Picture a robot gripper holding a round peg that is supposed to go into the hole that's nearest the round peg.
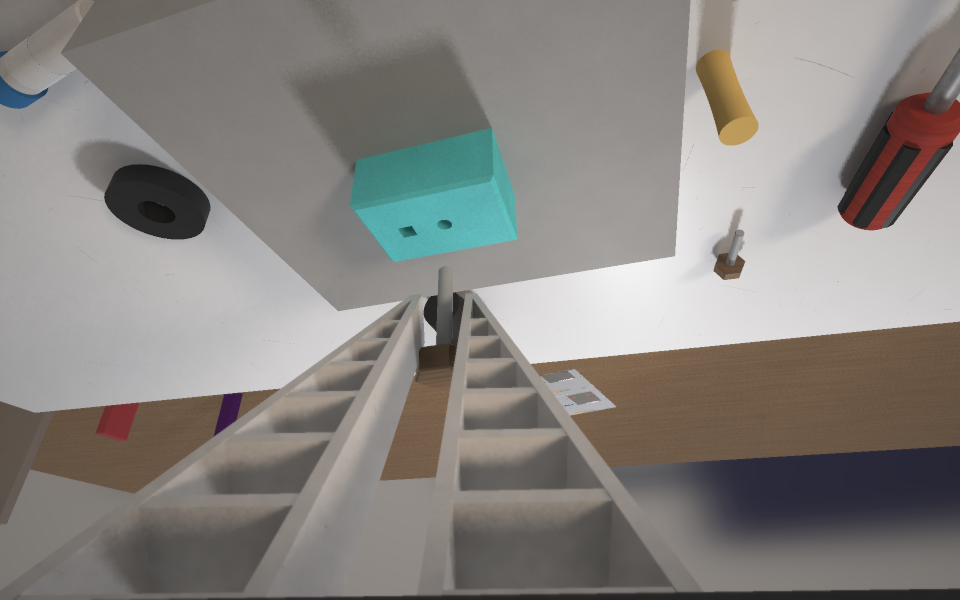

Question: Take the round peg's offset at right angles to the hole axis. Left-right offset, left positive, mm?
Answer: -1 mm
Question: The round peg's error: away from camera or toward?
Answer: Away from the camera.
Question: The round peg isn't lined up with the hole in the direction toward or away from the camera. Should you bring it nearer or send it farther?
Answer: Nearer
